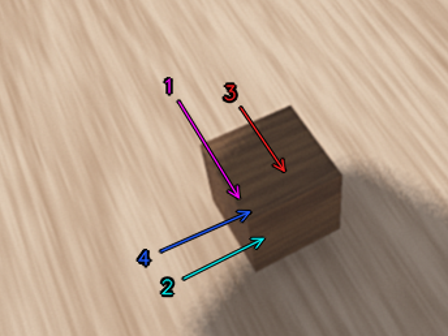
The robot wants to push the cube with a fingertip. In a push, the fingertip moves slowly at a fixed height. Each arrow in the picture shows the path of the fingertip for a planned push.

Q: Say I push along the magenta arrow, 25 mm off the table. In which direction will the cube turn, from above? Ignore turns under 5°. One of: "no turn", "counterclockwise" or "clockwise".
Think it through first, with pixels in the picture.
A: The push goes from [178, 101] to [238, 197].
In the picture, it goes mostly down.
The center of mass is at [273, 188]. Projected to the push's height, it's at [272, 183].
The push's line passes left of the center of mass.
Pushing down, left of the center of mass, turns it counterclockwise.
Answer: counterclockwise
